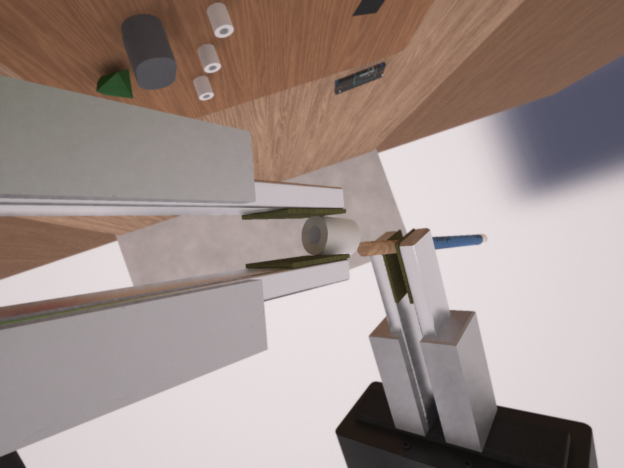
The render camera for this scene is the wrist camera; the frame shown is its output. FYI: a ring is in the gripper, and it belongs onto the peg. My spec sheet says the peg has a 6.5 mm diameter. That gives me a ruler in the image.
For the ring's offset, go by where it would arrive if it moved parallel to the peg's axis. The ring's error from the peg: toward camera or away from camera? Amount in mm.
Toward camera, 2.2 mm.

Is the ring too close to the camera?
Yes.

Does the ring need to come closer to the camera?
No.

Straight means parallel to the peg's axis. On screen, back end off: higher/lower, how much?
Higher, 5°

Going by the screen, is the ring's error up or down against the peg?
The error is up on the screen.

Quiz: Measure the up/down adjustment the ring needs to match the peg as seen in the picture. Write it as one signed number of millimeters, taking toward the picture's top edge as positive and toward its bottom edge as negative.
-5.3 mm

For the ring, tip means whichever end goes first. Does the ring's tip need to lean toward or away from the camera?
It needs to lean away from the camera.

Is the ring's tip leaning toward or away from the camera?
It's leaning toward the camera.

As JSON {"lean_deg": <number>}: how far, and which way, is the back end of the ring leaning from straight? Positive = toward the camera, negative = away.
{"lean_deg": -8}
